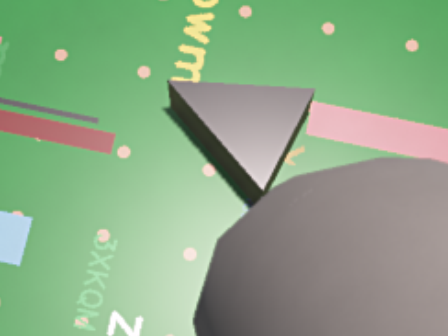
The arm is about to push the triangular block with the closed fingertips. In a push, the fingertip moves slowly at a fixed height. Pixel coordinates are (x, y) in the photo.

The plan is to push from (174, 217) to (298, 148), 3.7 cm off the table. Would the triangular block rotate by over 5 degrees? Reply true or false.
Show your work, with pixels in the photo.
In the photo, it goes mostly right.
The center of mass is at (247, 131). Projected to the push's height, it's at (247, 123).
The push's line passes below the center of mass.
Pushing right, below the center of mass, turns it counterclockwise.
Answer: true
